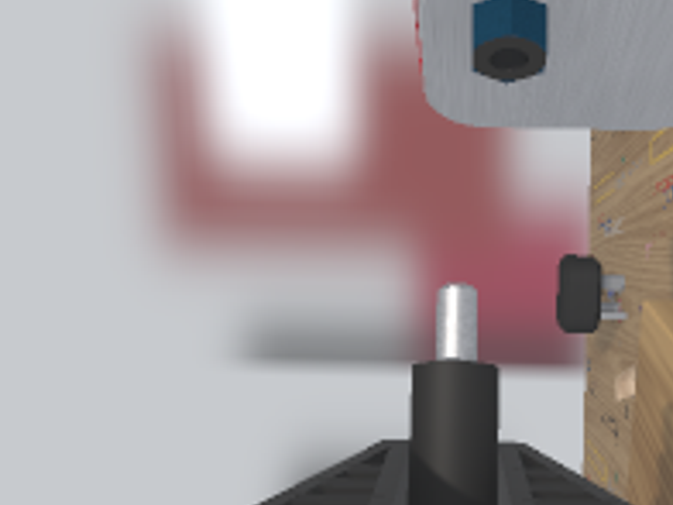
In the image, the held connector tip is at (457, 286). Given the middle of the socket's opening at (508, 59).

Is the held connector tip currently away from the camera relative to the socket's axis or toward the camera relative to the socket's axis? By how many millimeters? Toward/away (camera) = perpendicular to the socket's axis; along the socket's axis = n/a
1 mm away
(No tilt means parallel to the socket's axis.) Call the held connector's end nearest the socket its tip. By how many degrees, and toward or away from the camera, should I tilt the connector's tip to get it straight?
4.1 degrees, away from the camera.
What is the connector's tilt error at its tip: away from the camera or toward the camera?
The tip is off by 4.1° toward the camera.
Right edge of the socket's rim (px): (528, 59)
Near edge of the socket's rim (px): (509, 47)
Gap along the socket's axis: 35 mm
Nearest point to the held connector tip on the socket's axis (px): (506, 285)
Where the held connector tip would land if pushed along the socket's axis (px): (464, 62)
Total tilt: 4.1°
